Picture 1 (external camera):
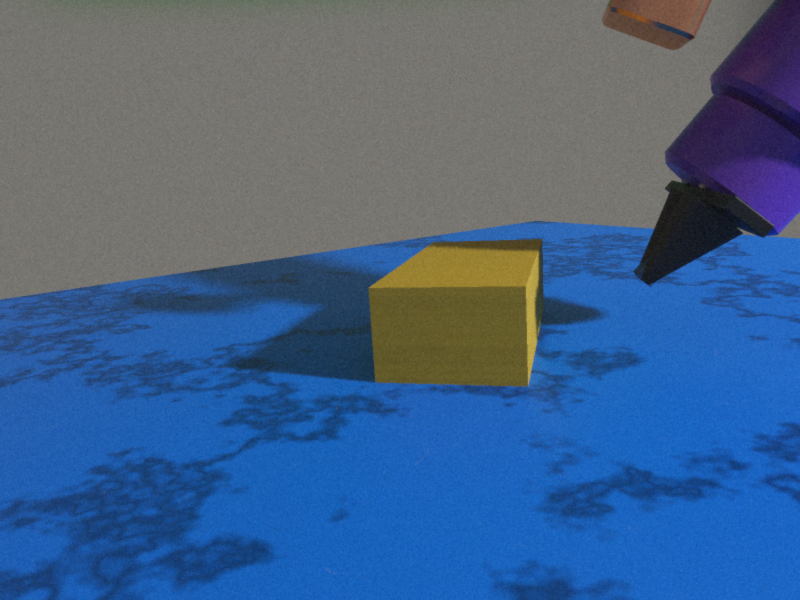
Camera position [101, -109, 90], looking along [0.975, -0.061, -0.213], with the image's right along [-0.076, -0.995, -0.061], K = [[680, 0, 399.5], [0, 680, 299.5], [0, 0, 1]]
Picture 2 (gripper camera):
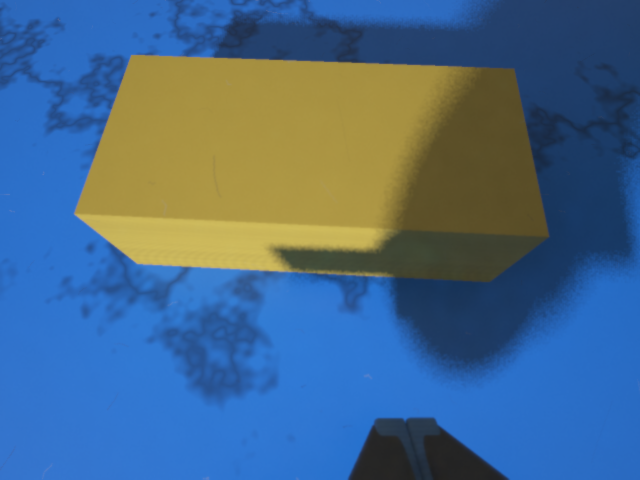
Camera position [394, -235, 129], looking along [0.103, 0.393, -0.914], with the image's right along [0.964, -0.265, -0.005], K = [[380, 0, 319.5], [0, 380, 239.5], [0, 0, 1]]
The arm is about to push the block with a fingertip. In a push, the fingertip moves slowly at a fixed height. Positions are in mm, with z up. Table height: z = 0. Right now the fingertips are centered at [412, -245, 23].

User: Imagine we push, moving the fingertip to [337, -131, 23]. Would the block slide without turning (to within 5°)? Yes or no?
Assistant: No

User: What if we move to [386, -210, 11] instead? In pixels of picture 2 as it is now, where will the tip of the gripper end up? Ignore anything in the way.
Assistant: [275, 330]

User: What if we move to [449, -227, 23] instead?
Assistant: [506, 321]

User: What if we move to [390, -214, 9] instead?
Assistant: [292, 343]

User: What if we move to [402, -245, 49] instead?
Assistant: [379, 453]
